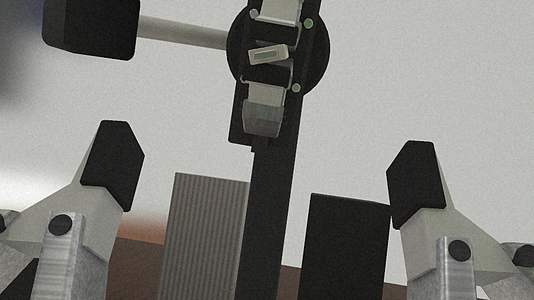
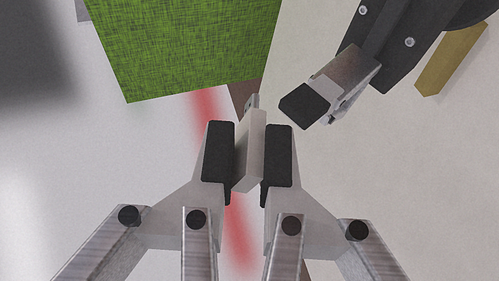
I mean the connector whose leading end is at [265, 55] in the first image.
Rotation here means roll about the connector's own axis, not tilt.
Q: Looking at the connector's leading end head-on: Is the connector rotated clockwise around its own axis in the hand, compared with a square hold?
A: no
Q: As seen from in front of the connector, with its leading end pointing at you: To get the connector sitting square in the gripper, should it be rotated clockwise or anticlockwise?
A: clockwise
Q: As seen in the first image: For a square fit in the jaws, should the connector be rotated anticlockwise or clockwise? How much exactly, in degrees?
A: clockwise, 19 degrees
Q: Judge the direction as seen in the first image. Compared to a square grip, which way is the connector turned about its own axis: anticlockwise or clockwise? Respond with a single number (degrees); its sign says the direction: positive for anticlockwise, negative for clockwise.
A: 19
